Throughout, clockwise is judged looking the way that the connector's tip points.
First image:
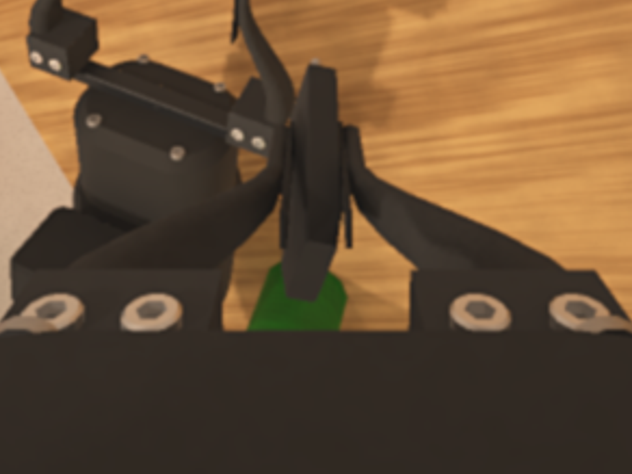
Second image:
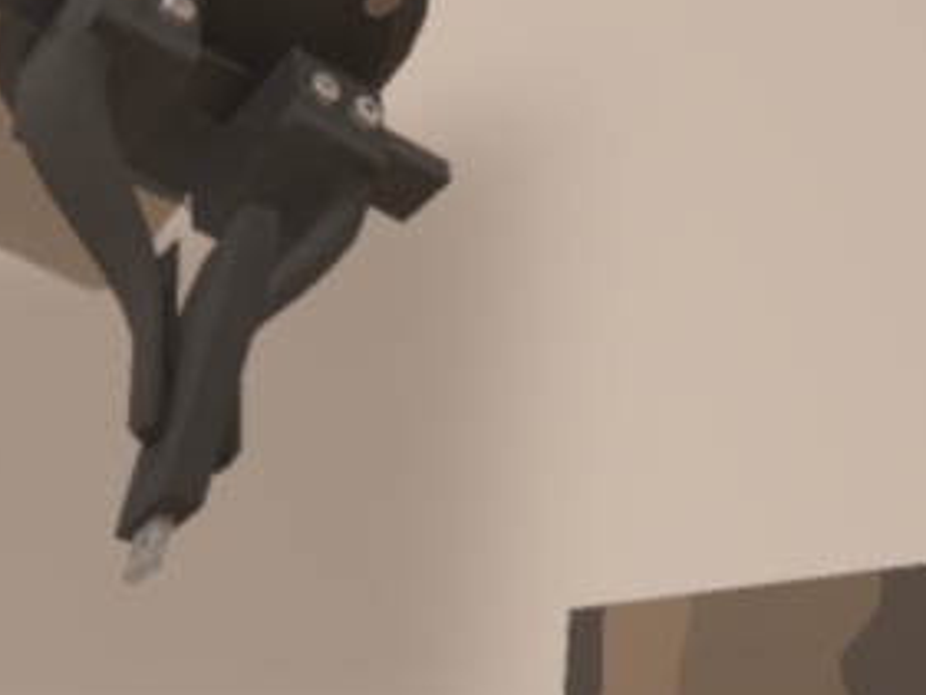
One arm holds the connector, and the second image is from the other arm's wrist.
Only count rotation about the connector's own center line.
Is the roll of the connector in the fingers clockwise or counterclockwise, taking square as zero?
clockwise
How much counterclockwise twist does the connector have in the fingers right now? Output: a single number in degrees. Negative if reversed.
-15.3
